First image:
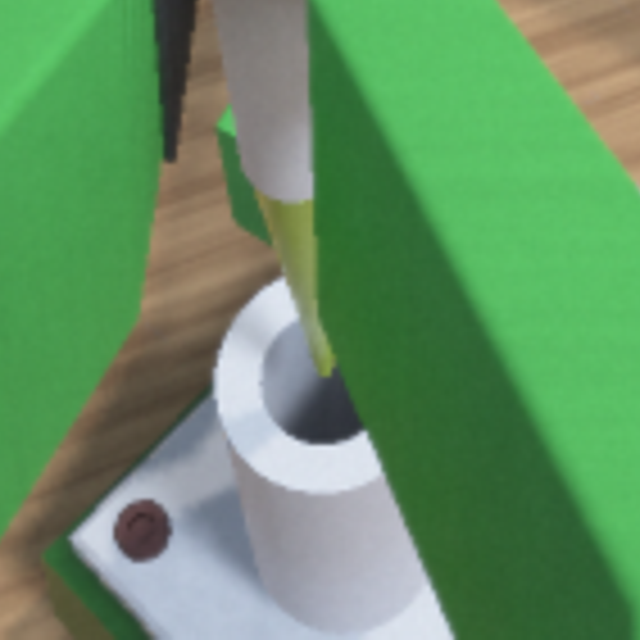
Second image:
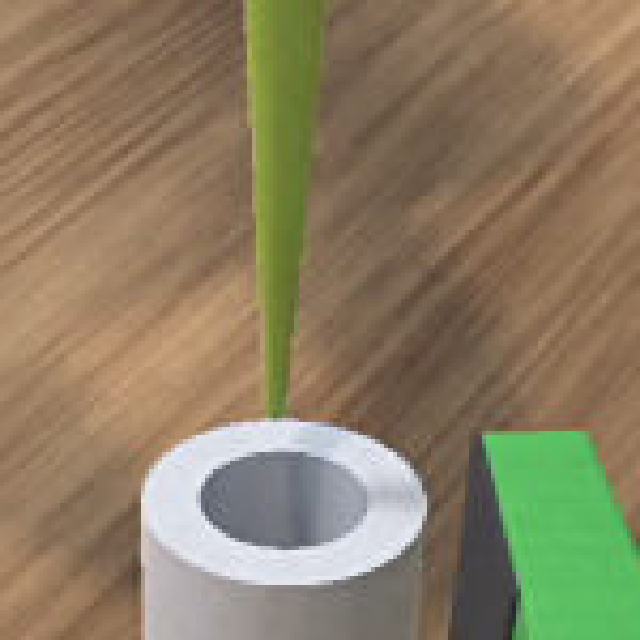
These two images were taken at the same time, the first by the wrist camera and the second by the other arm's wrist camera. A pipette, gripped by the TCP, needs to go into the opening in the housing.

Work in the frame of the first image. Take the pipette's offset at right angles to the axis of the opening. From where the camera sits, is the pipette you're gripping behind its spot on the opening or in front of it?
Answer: In front
